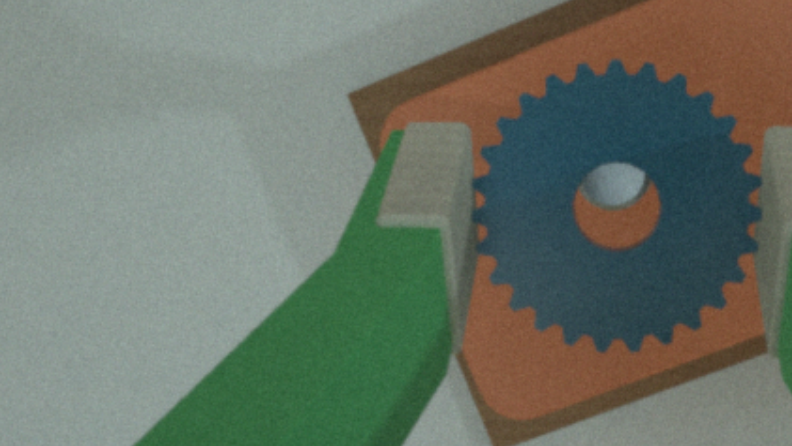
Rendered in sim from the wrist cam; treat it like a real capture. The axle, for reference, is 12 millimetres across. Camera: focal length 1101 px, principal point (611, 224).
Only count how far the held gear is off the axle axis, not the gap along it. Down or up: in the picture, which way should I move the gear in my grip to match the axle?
up
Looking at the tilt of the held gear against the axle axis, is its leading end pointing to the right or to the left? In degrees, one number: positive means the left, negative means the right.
5
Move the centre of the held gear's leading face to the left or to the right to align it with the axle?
Left
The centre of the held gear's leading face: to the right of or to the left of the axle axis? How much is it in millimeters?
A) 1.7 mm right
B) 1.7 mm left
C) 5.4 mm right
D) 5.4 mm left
A
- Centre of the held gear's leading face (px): (617, 205)
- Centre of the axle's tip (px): (612, 172)
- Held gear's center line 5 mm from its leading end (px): (617, 206)
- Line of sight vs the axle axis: 7°
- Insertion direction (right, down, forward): [0.10, -0.11, 0.99]
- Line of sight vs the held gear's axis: 2°
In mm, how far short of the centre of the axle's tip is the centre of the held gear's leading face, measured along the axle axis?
Hard to tell when looking along the axis: about 2 to 20 mm. A side view would settle it.
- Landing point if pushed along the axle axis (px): (622, 199)
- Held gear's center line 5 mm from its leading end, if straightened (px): (613, 208)
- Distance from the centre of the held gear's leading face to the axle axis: 4.5 mm
